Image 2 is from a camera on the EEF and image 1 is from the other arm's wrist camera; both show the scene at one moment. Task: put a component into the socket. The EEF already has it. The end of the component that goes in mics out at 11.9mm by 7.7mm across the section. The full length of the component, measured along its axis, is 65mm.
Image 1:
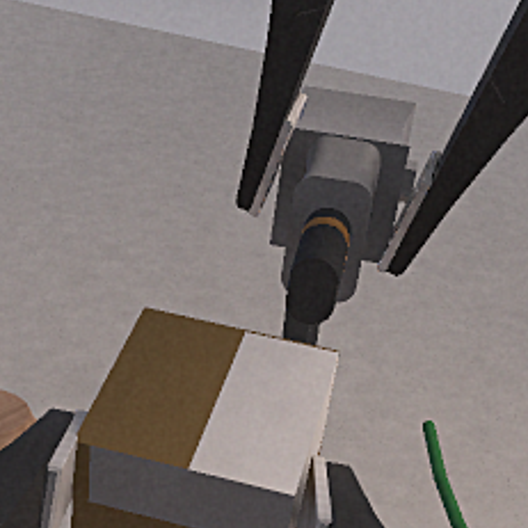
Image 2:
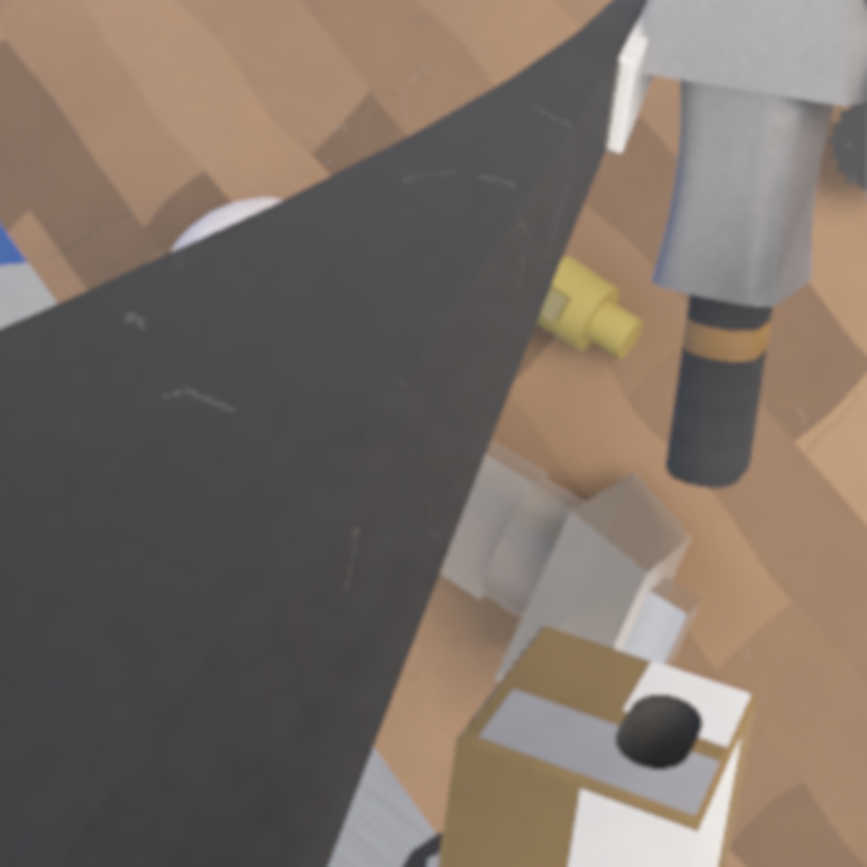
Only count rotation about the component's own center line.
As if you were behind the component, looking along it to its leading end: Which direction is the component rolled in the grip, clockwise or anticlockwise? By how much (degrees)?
clockwise, 14°
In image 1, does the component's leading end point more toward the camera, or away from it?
toward
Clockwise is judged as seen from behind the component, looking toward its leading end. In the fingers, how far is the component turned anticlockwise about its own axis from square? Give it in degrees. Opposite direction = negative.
-14
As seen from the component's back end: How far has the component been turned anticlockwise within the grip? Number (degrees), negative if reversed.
-14
